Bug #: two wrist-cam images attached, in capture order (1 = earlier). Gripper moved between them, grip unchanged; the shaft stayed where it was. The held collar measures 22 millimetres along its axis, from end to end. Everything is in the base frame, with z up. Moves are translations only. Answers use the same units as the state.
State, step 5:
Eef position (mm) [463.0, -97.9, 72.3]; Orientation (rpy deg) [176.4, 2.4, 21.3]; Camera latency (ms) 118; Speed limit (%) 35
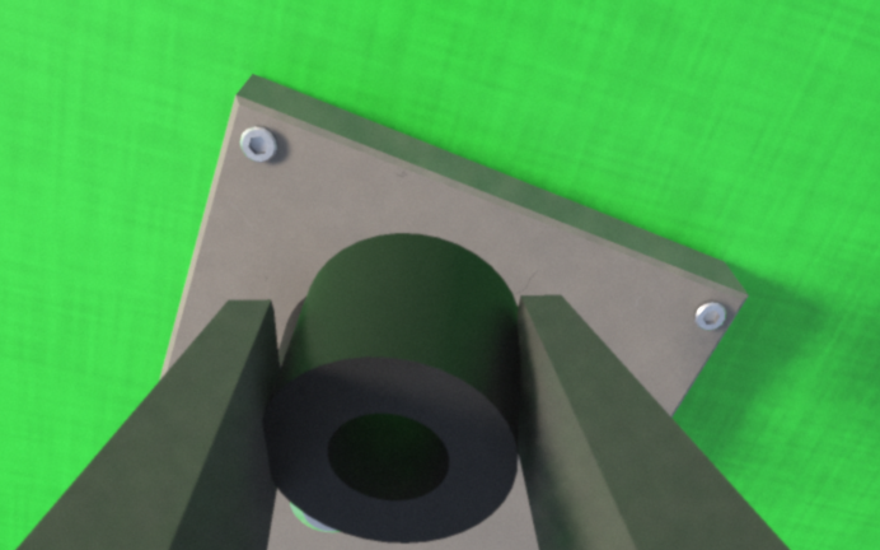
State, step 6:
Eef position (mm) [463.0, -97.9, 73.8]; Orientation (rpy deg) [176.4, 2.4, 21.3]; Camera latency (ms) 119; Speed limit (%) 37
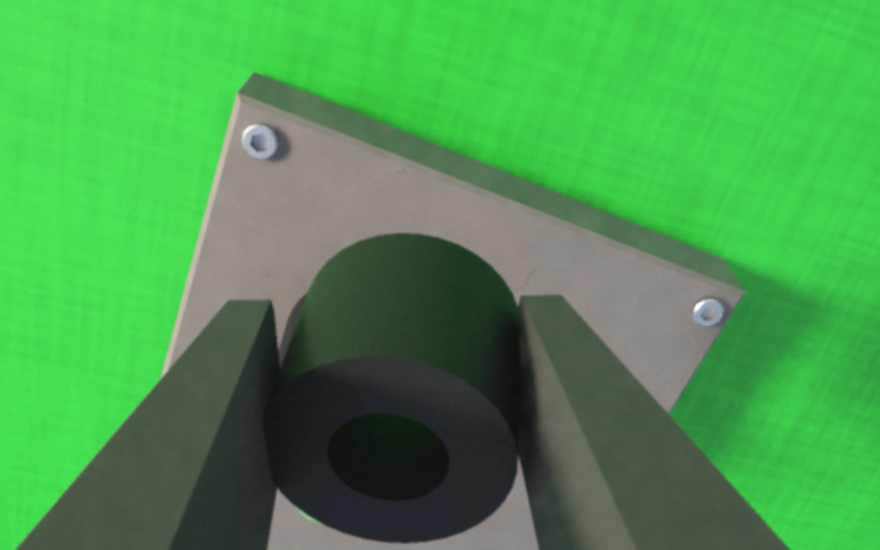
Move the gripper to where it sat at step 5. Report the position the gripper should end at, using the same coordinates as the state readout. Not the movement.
[463.0, -97.9, 72.3]

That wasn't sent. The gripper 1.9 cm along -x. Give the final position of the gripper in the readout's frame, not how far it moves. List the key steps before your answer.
Now at [463.0, -97.9, 73.8]
Move by [-19.0, 0.0, 0.0]
x: 463.0 - 19.0 = 444.0
y: -97.9 + 0.0 = -97.9
z: 73.8 + 0.0 = 73.8
Final answer: [444.0, -97.9, 73.8]
